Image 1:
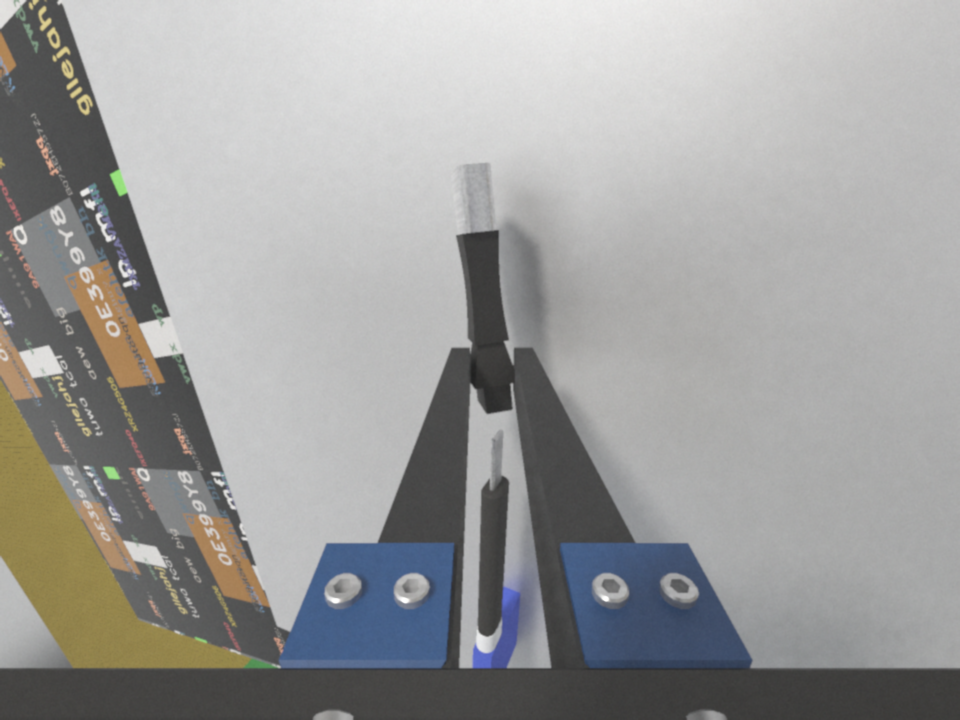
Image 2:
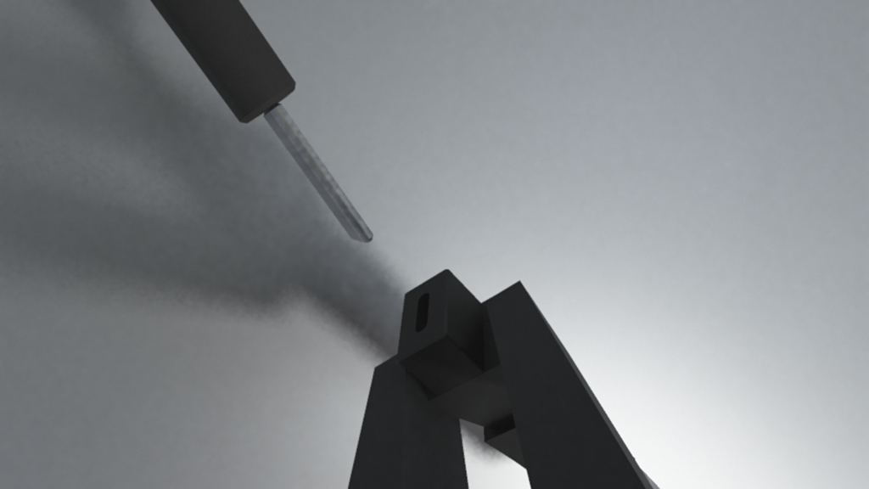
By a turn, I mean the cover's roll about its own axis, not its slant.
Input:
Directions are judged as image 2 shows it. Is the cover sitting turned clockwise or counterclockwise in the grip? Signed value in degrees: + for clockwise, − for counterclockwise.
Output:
12
